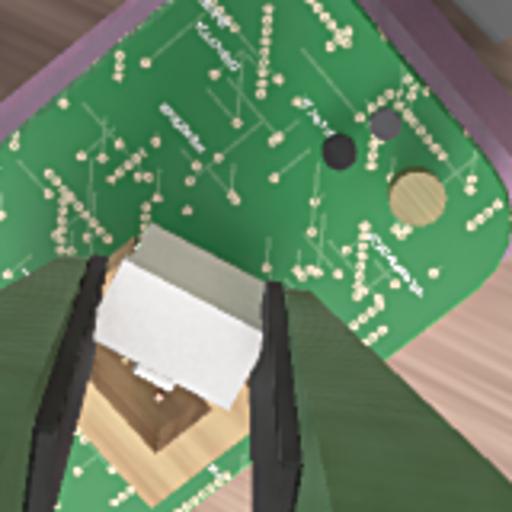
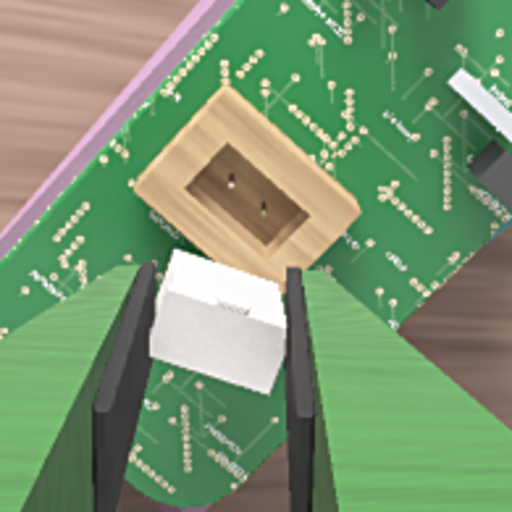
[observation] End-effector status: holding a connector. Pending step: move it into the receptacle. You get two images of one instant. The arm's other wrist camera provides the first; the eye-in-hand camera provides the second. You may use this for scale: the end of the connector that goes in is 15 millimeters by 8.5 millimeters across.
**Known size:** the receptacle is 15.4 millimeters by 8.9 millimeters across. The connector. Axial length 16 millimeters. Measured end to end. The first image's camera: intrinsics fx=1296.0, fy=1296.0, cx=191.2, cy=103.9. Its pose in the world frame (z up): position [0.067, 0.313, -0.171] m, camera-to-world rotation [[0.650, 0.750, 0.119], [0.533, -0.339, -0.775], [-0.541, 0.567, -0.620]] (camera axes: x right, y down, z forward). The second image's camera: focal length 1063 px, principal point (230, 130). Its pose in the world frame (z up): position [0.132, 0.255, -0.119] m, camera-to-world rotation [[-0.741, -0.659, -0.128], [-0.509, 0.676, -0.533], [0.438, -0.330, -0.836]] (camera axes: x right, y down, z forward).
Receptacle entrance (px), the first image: (141, 384)
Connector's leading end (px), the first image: (191, 284)
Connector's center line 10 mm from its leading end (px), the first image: (182, 314)
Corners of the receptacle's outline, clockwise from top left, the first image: (68, 358), (126, 312), (213, 409), (155, 454)
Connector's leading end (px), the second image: (215, 293)
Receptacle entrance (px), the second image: (247, 202)
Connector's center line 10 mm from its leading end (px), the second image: (217, 322)
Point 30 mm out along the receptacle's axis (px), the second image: (247, 277)
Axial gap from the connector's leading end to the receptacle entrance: 1 mm
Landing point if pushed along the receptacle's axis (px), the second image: (215, 292)
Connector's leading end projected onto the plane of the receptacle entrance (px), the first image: (192, 282)
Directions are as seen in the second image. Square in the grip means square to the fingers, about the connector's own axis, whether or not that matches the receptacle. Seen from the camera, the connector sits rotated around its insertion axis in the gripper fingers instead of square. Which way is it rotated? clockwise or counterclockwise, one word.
clockwise
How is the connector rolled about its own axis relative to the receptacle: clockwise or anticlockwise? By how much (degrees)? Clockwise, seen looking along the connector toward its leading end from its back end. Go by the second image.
Anticlockwise, 22.0 degrees
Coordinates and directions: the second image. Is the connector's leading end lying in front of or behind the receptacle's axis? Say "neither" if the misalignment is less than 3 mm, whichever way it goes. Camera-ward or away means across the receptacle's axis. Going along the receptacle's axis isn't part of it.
Behind
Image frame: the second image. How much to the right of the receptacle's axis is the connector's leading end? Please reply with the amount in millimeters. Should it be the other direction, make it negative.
-4
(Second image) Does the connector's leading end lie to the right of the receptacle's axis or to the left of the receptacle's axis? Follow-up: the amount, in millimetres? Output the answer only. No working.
Left, 4 mm
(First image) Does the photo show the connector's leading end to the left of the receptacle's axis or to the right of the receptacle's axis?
Right
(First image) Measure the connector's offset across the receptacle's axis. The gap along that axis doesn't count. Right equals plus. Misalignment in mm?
4 mm
